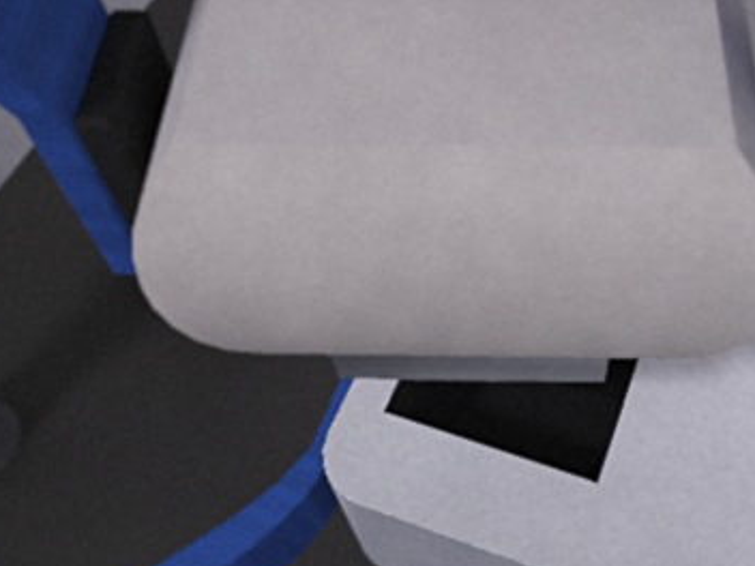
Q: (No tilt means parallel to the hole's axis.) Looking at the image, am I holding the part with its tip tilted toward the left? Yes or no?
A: Yes

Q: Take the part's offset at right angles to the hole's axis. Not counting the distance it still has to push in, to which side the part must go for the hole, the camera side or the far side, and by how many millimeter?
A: To the far side, 1.8 mm.

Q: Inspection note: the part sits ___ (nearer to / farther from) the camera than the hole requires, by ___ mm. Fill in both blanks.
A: Nearer to, 1.8 mm

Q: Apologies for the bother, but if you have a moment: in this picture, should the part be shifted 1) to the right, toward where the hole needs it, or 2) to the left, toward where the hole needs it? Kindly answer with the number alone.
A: 1

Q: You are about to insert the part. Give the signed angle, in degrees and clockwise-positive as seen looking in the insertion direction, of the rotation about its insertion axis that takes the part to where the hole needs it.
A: +19°

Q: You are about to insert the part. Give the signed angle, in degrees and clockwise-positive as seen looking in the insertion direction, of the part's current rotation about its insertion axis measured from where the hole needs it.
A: -19°
